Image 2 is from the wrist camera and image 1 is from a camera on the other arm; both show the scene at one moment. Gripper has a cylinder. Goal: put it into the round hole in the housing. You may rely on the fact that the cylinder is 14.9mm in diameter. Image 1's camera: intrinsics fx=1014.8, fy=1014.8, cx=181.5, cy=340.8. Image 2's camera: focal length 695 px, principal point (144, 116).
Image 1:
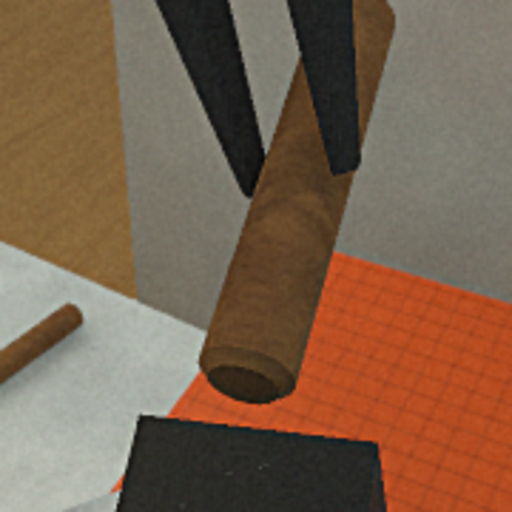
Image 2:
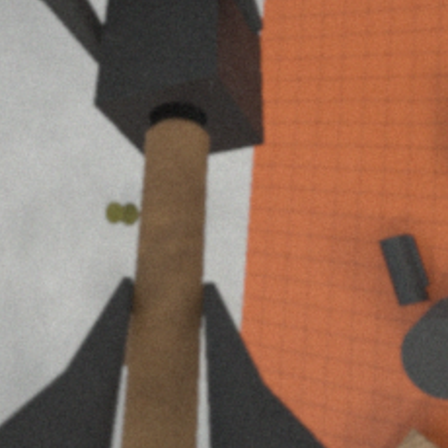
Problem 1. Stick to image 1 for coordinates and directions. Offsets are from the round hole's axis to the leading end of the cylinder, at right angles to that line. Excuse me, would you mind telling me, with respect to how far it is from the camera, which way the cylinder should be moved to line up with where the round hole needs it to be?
Farther from the camera

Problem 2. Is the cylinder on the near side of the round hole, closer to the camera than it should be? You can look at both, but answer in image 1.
Yes

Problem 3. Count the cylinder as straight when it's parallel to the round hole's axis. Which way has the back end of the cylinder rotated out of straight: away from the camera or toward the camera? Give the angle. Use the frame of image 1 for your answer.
Away from the camera, 4.9°

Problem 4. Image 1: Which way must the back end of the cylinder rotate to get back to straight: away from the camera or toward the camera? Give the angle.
Toward the camera, 4.9°

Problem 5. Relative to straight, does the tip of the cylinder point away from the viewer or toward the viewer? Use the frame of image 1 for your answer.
toward

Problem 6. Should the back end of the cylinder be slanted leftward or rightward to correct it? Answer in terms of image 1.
It should be slanted leftward.

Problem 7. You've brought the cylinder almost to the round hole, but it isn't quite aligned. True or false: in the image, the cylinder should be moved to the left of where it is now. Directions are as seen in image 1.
False

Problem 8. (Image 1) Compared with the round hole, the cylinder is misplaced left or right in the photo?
Left
